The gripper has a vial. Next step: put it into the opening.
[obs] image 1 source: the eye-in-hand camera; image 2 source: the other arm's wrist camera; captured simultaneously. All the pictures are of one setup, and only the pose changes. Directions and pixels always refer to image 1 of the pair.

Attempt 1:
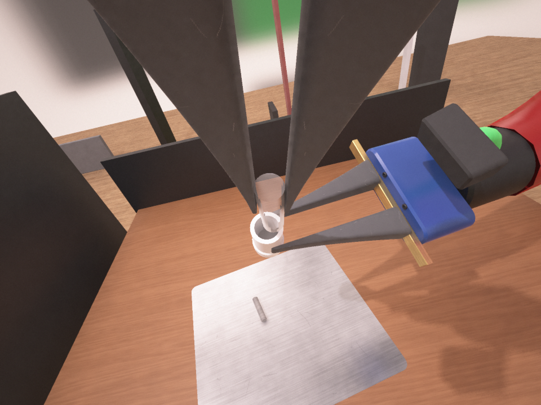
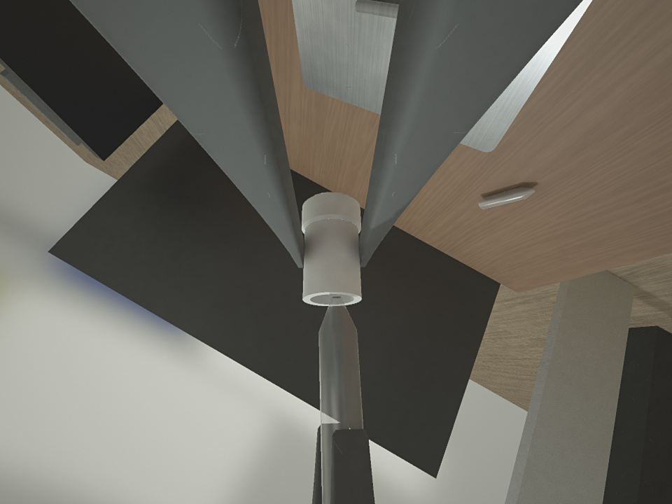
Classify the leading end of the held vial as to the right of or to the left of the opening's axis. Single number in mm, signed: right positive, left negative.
5.7

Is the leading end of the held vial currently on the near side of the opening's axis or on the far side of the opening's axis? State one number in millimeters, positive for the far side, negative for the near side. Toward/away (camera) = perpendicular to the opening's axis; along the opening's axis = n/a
-0.4

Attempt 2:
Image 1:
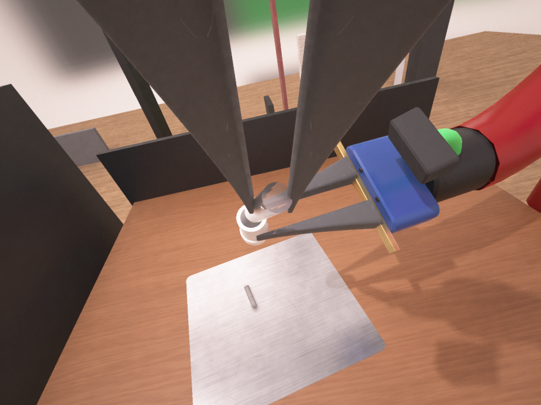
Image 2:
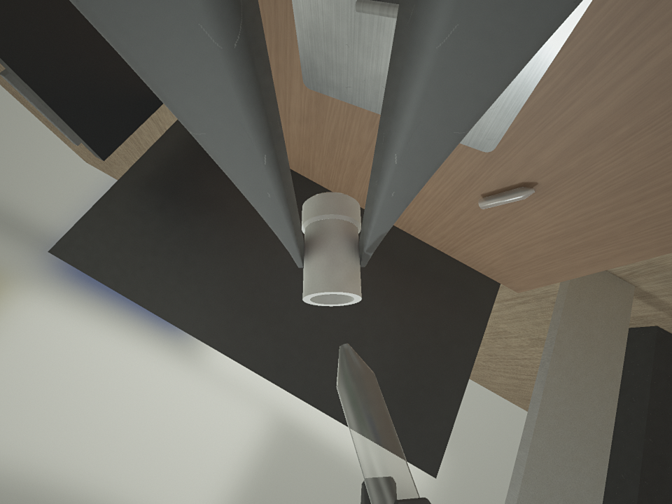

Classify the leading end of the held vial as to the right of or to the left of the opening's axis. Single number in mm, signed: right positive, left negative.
1.1

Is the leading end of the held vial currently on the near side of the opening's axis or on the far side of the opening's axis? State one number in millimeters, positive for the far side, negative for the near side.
-4.7

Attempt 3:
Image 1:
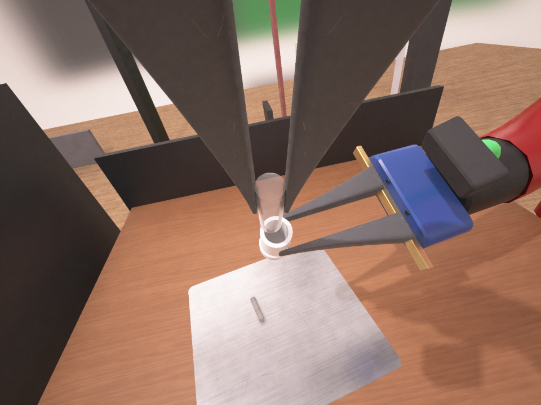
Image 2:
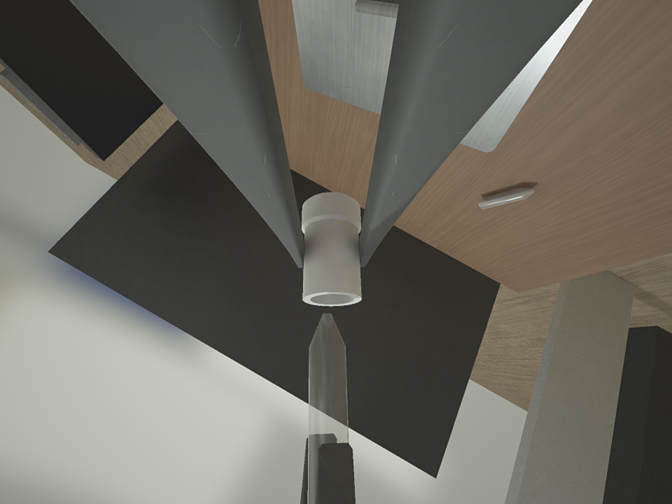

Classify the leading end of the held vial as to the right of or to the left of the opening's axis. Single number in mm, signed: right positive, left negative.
-4.5

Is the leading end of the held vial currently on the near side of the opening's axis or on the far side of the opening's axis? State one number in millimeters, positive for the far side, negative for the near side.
0.6

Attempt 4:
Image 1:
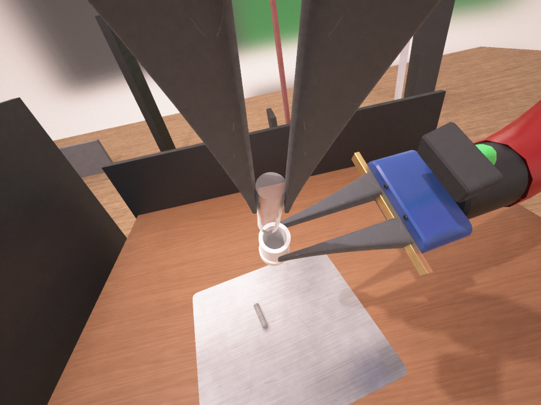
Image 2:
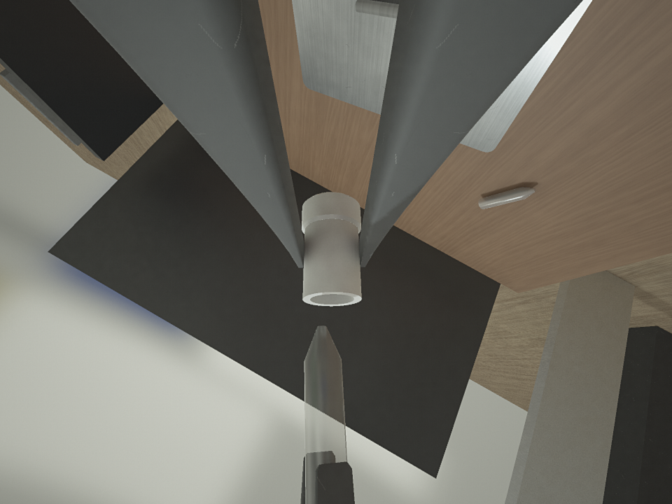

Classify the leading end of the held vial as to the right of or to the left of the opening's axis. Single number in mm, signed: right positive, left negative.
-5.1

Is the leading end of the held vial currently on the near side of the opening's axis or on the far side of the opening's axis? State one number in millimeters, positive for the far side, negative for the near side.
3.3

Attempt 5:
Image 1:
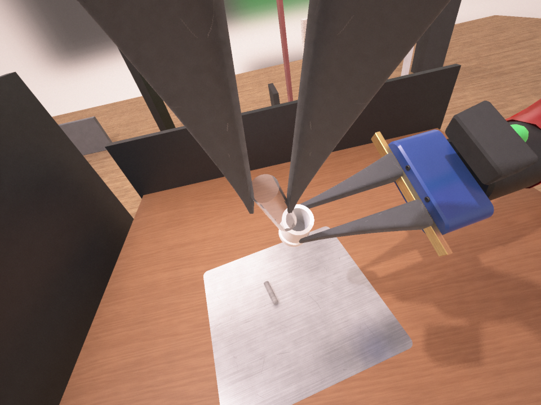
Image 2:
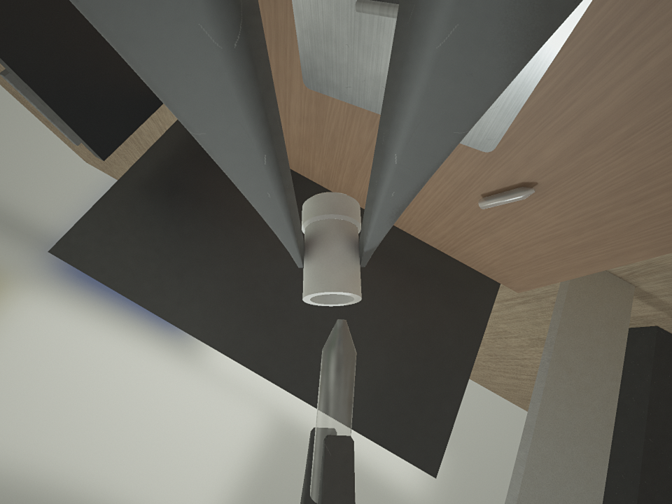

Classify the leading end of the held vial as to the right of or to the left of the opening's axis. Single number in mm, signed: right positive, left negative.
-4.9

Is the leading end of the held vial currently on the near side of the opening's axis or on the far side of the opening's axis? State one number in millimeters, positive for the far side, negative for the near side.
-9.4

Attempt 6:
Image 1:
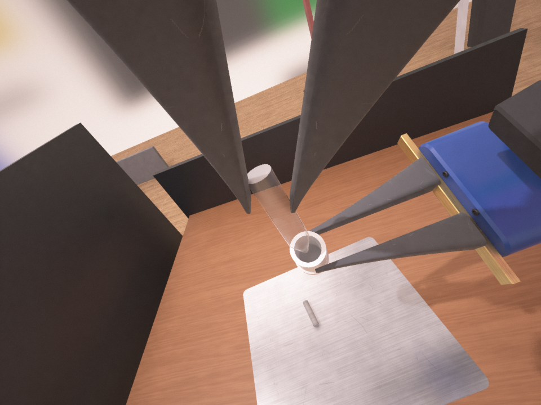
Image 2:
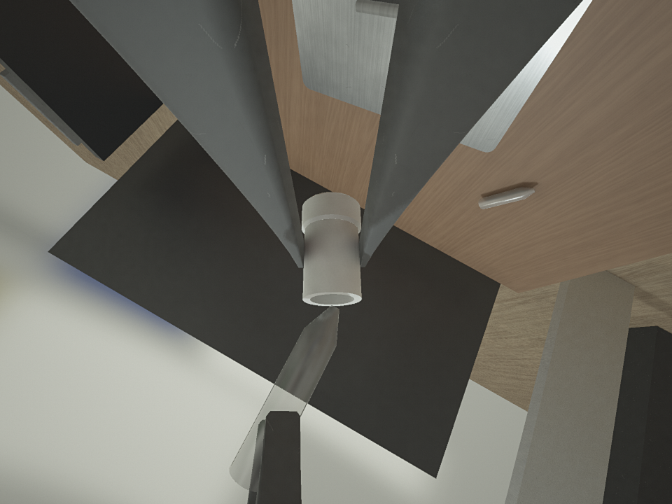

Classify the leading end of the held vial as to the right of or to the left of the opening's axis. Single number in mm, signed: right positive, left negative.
-1.2

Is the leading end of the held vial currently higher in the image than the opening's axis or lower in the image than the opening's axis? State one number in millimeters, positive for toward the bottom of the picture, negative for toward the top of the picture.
1.9
